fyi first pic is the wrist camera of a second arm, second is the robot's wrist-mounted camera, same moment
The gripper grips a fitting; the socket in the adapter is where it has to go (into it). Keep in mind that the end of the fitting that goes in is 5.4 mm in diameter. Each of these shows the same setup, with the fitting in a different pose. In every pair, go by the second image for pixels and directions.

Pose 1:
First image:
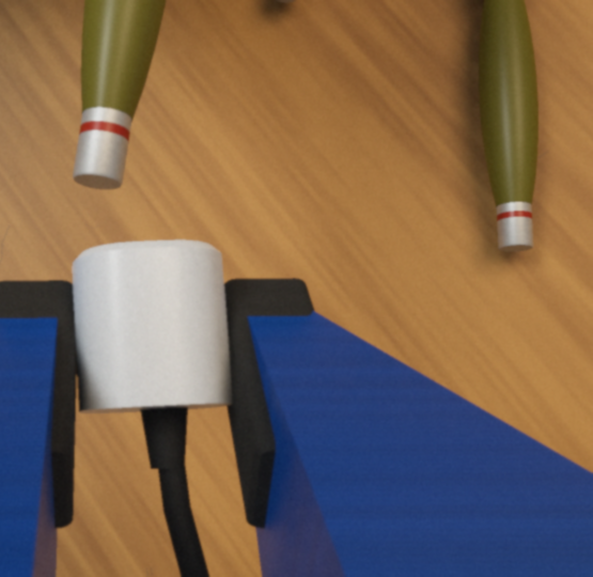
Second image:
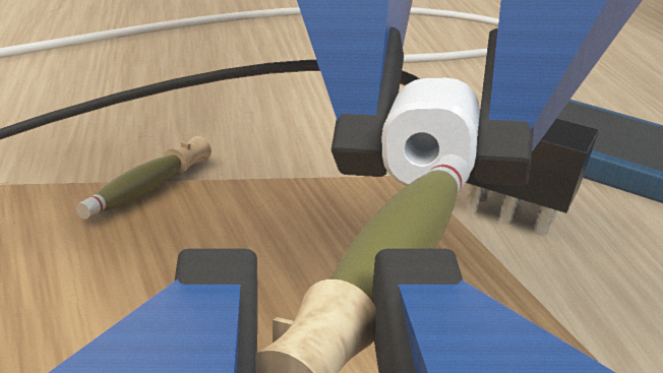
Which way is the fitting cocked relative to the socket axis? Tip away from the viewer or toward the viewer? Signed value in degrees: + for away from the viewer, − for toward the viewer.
-3
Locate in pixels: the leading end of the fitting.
(452, 170)

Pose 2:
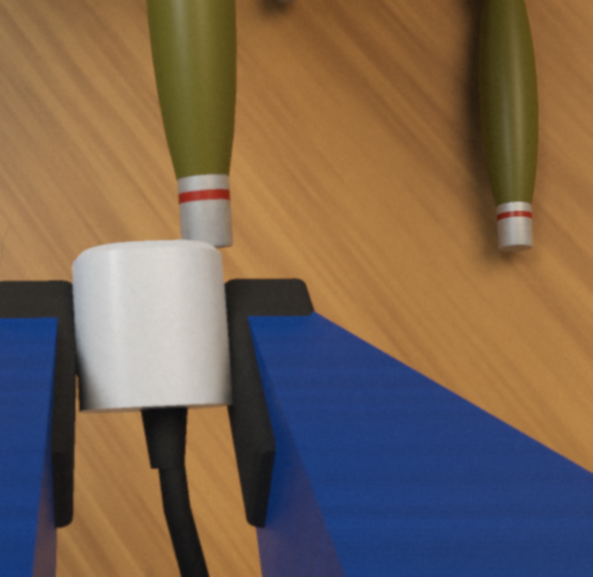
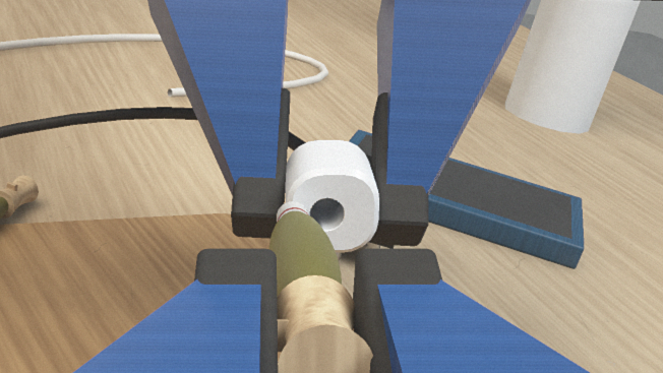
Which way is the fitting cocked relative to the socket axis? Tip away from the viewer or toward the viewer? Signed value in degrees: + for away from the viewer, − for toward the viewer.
9
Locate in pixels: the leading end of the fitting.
(292, 217)

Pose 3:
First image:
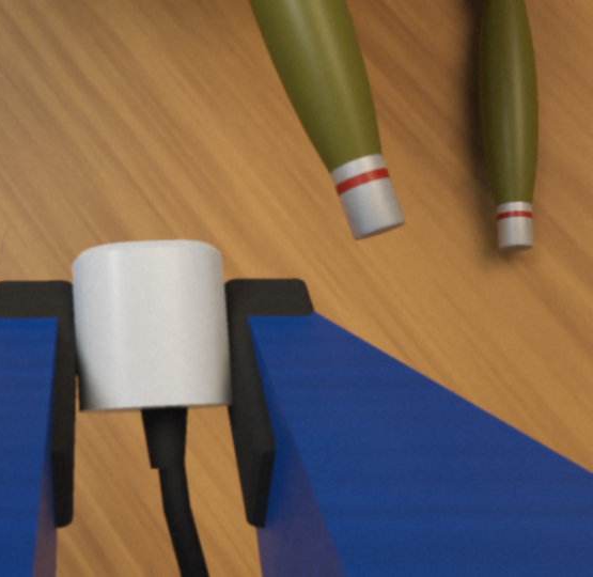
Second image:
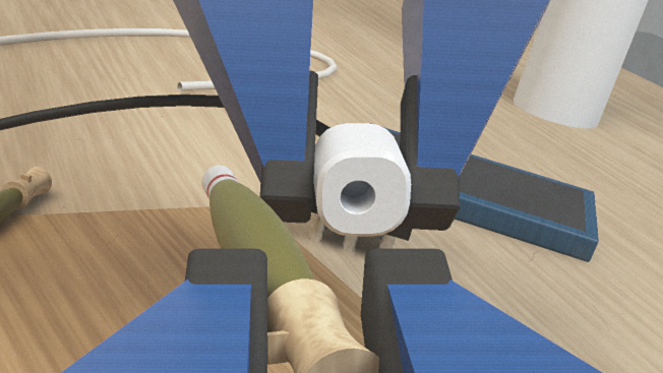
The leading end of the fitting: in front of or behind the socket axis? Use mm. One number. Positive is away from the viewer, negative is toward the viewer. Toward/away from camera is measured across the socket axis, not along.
-5
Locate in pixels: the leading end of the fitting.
(217, 180)

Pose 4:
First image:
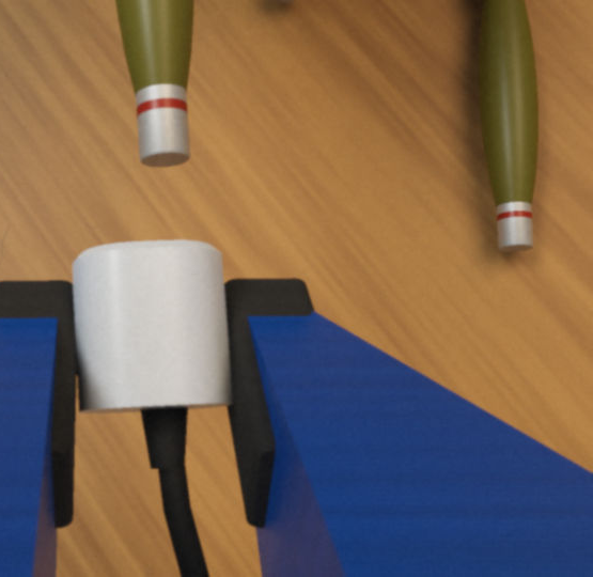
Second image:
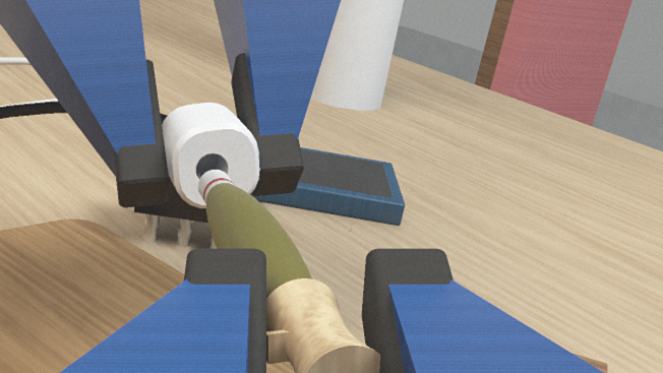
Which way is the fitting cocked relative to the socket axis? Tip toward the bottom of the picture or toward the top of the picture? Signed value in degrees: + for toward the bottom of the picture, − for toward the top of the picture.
0
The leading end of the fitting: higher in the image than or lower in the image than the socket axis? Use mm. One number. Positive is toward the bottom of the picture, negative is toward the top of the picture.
-1
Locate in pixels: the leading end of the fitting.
(214, 184)

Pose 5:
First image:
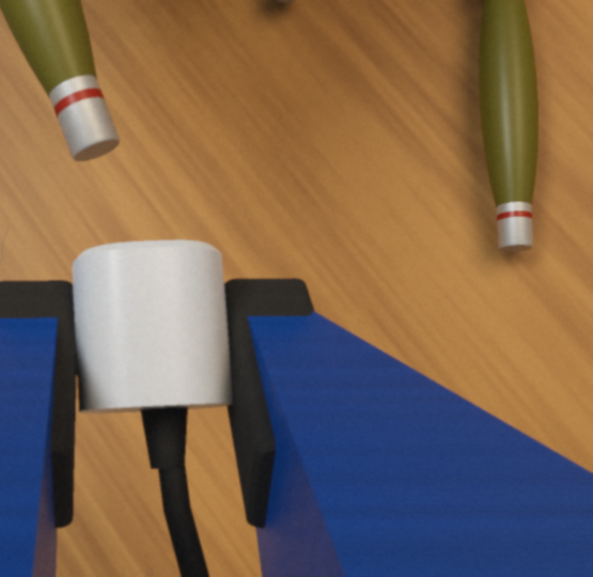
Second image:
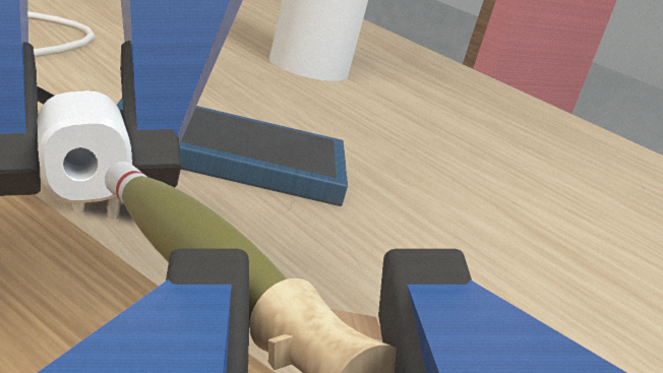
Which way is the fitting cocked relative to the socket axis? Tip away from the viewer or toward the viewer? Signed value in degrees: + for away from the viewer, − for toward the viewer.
-3
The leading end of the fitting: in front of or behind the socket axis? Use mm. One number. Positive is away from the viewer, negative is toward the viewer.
-1
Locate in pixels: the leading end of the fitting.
(120, 177)
